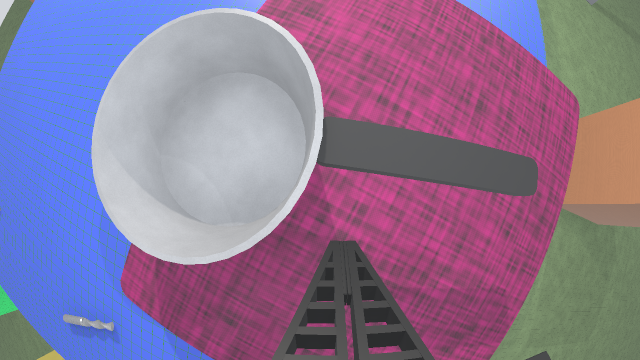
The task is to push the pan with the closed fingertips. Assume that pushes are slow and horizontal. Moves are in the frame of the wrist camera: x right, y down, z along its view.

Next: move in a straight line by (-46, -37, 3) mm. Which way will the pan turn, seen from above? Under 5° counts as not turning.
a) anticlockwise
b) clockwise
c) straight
c

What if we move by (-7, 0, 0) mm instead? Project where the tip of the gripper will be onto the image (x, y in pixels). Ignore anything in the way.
(326, 246)

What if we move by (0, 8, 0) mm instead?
(342, 262)
